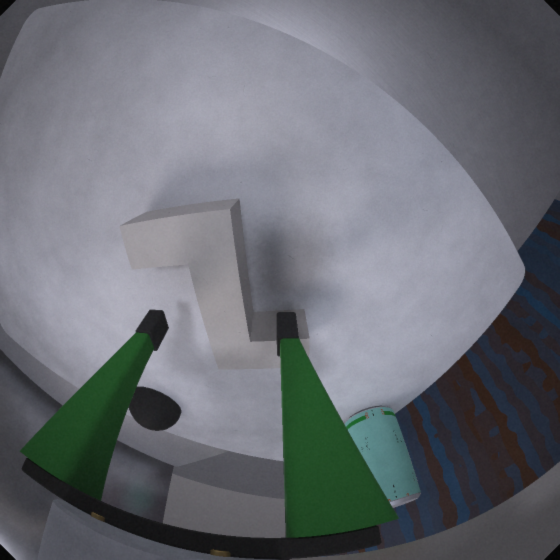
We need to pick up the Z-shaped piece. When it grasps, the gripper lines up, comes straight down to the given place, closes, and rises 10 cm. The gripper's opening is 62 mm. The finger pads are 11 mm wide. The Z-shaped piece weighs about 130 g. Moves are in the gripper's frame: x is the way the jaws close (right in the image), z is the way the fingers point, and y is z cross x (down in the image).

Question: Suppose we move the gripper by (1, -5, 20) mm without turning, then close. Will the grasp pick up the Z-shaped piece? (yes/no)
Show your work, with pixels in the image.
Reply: Open fingertips: (177, 293) and (277, 294)
Their height above the table: 18 mm
Way in: clear.
The fingers overlap it by 14 mm from their tips.
Width at the pads: 26 mm
Once gripped, the pads press on it head-on.
Weight: about 130 g
Center of mass: (225, 292), 0 mm horizontally from the middle of where it's gripped
The pads can hold that.
Answer: yes

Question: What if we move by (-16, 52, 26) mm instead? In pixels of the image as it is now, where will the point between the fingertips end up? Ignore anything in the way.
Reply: (214, 353)
